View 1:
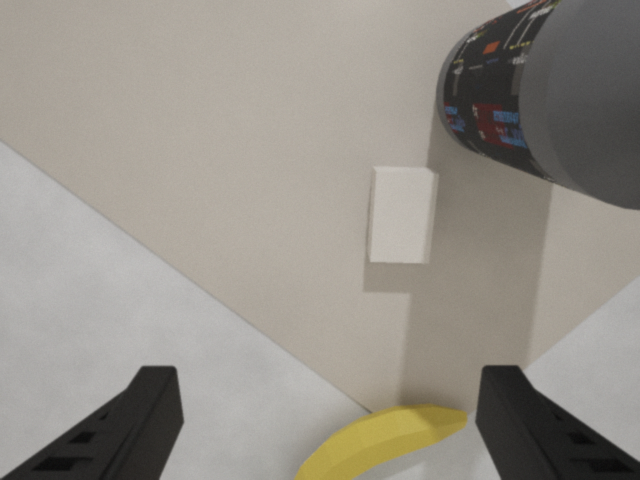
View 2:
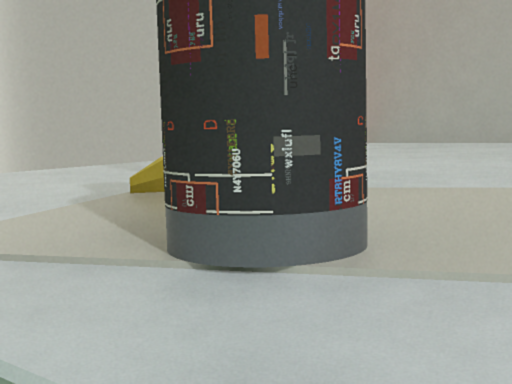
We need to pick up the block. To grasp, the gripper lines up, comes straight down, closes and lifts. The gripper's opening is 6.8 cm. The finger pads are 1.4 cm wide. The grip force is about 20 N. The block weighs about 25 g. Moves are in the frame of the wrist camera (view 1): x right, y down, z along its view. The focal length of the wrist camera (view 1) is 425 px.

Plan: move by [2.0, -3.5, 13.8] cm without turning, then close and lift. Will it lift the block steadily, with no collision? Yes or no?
No

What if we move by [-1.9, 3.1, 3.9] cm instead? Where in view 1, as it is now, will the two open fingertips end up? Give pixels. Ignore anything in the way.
[162, 446] and [374, 446]

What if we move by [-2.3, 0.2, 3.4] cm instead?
[144, 361] and [363, 361]

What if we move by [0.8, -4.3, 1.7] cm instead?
[230, 212] and [483, 210]

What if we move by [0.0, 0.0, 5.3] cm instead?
[229, 340] and [422, 340]
